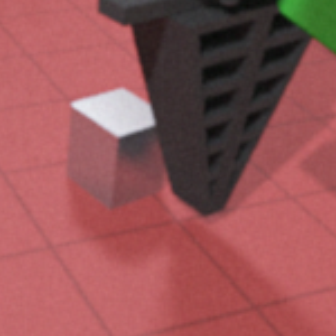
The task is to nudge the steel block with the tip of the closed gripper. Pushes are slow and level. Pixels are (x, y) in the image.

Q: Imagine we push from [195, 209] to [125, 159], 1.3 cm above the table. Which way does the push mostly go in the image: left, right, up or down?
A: left

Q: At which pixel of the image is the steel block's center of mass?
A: [116, 148]

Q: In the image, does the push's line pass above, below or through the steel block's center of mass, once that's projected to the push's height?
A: Through it

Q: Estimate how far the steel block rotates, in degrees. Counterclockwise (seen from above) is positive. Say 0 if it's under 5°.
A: 0
